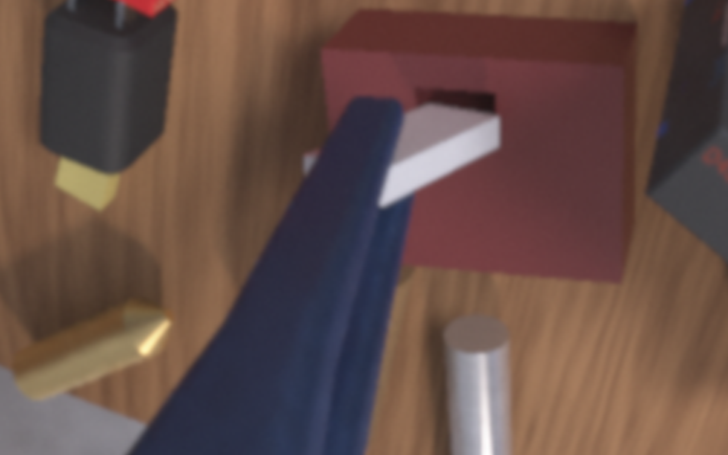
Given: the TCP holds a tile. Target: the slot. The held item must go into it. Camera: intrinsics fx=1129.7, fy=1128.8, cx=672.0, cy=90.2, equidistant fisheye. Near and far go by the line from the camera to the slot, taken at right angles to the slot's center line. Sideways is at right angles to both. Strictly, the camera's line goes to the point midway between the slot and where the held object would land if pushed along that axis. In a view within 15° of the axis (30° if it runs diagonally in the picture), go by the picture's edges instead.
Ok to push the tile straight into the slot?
Not yet. Tilt the tile's tail end 19° right and 3° away from the camera, pivoting on its tip. Move the tile 3.4 mm left and 1.3 mm toward the camera. Then guide it straight in.

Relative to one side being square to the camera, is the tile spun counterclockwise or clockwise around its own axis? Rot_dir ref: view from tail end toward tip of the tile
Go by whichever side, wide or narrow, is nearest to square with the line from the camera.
Clockwise
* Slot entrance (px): [455, 105]
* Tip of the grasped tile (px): [463, 124]
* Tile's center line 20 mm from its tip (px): [409, 149]
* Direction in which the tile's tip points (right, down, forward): [0.33, -0.20, 0.92]
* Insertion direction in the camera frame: [0.08, -0.42, 0.90]
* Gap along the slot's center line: 2.7 mm
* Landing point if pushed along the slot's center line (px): [467, 118]
